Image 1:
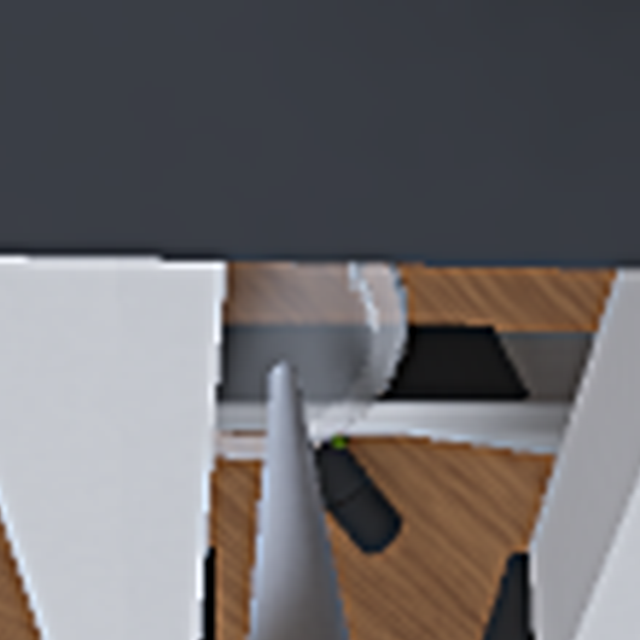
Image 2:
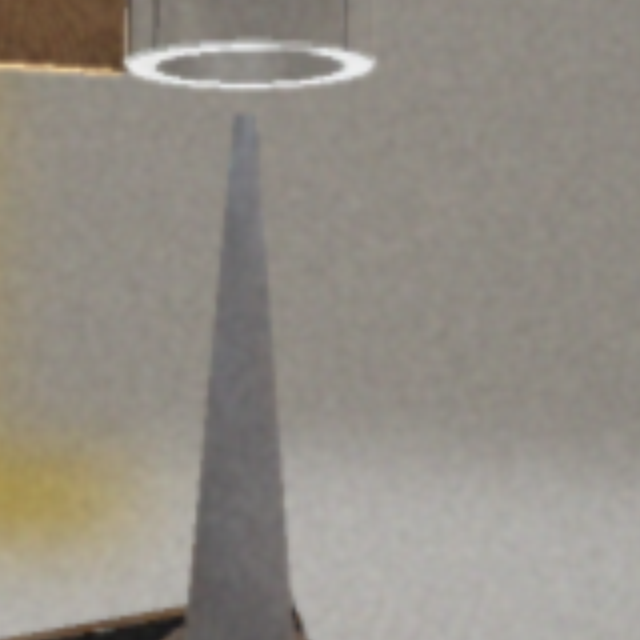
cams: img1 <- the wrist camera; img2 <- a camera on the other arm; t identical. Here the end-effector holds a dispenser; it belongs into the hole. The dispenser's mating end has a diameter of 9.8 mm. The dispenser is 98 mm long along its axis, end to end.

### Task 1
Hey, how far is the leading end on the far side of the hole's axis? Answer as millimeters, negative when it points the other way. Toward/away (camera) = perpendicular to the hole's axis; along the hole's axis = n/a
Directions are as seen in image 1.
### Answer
-0.2

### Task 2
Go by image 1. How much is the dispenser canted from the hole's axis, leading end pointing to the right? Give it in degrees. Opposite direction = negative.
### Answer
6

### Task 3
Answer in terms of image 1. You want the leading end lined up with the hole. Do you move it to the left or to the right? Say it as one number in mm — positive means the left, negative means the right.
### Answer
0.8

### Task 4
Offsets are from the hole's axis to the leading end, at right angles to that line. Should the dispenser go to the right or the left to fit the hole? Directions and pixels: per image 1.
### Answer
It should go to the left.

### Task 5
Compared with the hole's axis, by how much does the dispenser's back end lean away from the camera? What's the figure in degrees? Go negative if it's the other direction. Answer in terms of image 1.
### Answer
-3

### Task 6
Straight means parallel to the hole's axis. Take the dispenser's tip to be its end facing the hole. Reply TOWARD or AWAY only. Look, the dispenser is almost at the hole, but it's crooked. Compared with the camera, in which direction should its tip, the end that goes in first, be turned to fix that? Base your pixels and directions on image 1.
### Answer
TOWARD
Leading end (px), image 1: x=284, y=374
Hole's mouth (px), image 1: x=266, y=343
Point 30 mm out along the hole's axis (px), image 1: x=329, y=619
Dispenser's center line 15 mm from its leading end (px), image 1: x=291, y=505
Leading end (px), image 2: x=244, y=114
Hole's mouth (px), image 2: x=249, y=67
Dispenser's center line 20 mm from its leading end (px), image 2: x=242, y=342
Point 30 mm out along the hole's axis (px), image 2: x=249, y=411
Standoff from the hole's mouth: 4.3 mm
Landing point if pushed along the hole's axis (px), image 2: x=244, y=66
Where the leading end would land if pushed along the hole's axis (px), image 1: x=275, y=339
